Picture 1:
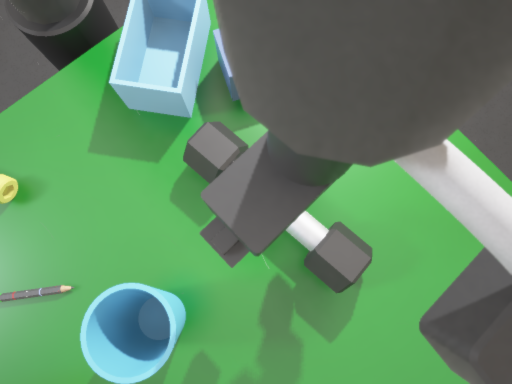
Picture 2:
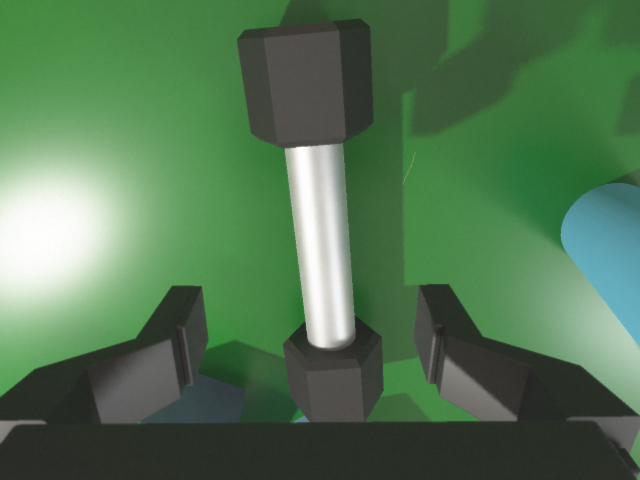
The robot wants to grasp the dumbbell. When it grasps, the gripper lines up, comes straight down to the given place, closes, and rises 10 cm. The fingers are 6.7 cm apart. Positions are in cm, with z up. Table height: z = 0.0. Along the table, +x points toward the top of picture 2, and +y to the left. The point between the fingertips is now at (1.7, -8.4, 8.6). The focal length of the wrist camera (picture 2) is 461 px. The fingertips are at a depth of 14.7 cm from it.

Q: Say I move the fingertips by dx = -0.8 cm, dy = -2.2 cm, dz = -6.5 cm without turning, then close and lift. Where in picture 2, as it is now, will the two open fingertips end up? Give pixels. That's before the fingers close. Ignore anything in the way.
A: (288, 245) and (435, 245)

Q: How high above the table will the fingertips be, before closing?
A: 2.1 cm

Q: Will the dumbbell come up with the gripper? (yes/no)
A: yes

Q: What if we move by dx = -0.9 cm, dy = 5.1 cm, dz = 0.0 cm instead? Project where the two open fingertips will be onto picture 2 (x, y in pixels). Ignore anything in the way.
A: (51, 337) and (256, 336)

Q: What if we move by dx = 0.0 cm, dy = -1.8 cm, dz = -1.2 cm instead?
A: (267, 293) and (463, 292)
